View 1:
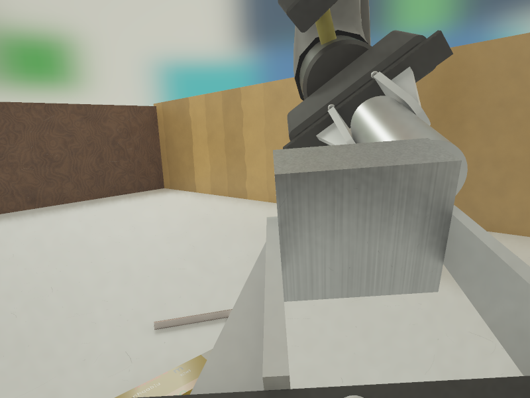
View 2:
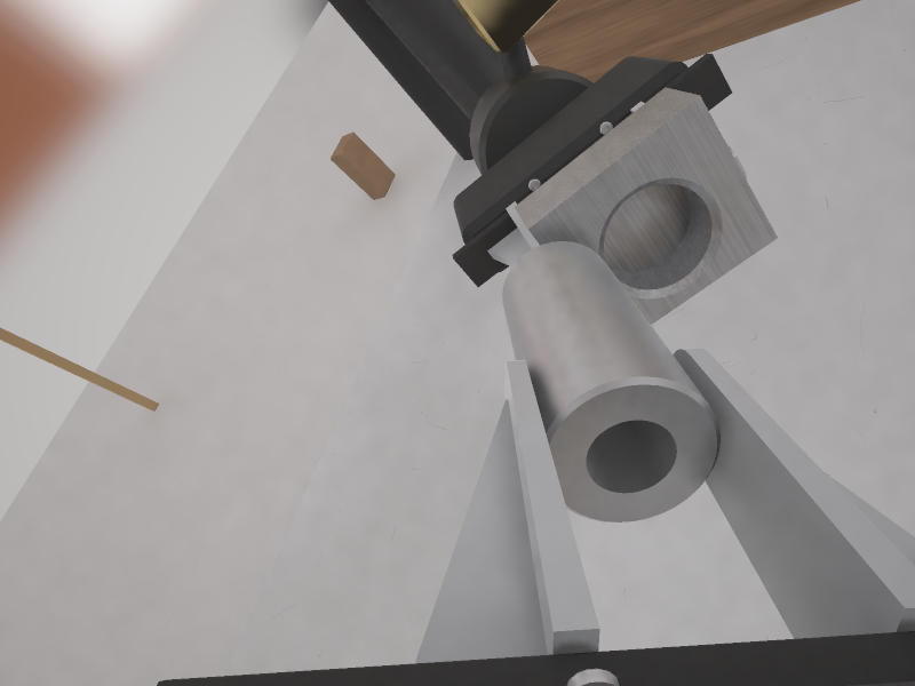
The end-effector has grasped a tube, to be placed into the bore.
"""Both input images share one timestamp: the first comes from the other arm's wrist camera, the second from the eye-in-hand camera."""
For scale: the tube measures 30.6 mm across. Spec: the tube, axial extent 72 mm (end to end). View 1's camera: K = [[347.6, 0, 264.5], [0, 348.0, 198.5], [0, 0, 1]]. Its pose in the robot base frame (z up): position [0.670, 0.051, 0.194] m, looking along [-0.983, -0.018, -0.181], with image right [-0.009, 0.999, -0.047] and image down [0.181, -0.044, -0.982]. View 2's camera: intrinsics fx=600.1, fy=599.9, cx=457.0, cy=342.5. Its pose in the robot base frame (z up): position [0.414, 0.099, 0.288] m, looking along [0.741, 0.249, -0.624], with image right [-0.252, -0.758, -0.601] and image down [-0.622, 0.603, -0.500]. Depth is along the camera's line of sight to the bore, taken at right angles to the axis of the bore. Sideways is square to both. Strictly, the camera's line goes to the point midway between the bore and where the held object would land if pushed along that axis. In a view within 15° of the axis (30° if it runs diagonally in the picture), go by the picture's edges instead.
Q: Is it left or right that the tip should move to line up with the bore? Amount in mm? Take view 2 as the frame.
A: Right, 29.7 mm

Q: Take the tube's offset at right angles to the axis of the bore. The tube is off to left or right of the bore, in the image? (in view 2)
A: Left
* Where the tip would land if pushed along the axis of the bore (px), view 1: (433, 185)
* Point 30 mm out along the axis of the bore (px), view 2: (708, 281)
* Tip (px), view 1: (425, 178)
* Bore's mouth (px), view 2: (660, 241)
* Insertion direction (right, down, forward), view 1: [0.00, 0.44, -0.90]
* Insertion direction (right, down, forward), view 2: [-0.08, -0.46, 0.88]

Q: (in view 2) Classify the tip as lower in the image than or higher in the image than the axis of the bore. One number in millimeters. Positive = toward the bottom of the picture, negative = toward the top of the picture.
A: 12.4

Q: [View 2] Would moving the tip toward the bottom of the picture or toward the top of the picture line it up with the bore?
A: Up
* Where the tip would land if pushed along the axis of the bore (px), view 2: (552, 285)
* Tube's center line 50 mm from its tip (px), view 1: (388, 135)

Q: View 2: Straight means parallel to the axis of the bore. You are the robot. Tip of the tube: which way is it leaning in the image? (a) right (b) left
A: a

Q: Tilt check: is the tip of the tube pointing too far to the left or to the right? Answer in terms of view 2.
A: right
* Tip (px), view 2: (557, 294)

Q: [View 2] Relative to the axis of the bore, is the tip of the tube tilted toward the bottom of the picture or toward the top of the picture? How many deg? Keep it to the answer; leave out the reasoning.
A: Down, 1°
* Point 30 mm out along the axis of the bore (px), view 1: (333, 181)
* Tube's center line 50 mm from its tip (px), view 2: (600, 389)
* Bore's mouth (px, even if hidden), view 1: (347, 212)
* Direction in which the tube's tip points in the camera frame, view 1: [-0.03, 0.48, -0.88]

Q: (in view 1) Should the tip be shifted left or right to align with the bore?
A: Left

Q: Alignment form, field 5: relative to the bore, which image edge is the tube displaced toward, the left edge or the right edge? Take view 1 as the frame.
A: Right edge

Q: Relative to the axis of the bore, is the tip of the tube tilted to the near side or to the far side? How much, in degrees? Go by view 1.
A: Far side, 1°

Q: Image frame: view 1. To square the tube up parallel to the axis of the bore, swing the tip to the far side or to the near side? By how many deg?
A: Near side, 1°
